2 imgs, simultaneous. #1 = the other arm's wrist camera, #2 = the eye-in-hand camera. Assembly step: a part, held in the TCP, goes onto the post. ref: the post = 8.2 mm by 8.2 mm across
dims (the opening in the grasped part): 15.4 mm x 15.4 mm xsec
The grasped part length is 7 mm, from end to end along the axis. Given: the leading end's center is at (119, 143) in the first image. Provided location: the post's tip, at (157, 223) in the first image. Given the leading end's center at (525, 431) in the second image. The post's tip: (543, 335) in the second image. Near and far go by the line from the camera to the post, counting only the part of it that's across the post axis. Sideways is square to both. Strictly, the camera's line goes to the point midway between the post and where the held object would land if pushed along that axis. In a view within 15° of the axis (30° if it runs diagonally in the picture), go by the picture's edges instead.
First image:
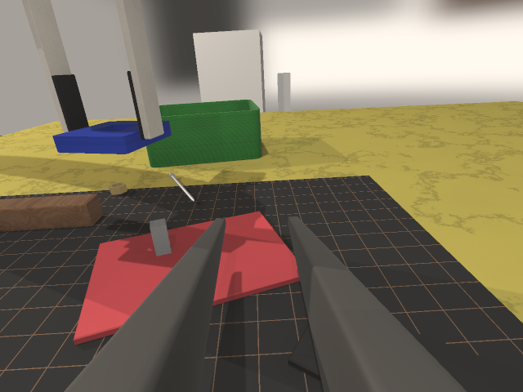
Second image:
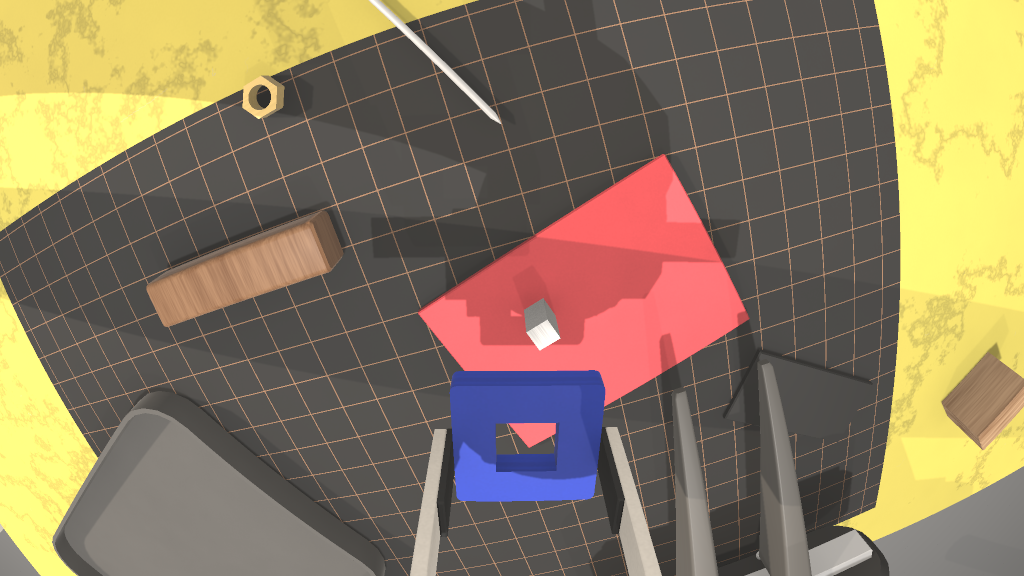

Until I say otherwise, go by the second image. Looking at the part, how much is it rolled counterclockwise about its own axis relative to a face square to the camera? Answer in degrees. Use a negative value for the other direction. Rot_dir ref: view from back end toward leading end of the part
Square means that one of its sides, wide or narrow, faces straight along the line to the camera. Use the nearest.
-4
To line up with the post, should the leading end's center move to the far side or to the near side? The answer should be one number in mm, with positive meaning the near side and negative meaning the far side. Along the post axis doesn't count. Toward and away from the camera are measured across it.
4.0
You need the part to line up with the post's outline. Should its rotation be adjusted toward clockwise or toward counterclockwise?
It should be adjusted toward counterclockwise.
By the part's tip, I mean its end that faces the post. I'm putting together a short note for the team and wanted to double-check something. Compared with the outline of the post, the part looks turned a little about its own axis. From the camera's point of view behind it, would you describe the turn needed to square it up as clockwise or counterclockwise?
Counterclockwise
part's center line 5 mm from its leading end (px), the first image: (116, 132)
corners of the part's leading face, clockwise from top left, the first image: (55, 152), (113, 134), (173, 135), (126, 154)
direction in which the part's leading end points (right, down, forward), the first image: [0.05, 0.91, 0.40]
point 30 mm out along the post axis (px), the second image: (551, 383)
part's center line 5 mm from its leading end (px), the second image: (526, 442)
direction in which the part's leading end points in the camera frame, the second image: [-0.02, -0.36, 0.93]
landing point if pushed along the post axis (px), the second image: (519, 348)
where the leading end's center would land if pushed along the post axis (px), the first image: (139, 226)
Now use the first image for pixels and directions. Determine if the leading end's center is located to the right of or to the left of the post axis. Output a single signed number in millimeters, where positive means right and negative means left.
-9.1
